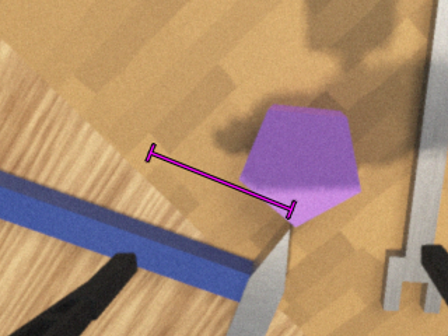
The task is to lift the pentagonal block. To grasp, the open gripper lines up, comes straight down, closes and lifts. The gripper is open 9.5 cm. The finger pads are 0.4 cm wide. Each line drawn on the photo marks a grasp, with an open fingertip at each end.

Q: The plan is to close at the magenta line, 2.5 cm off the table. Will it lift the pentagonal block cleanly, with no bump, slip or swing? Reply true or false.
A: false
